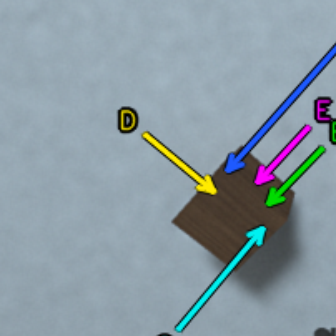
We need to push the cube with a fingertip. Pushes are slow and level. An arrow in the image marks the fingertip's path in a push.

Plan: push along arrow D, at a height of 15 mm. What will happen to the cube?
It slides along with almost no turn.
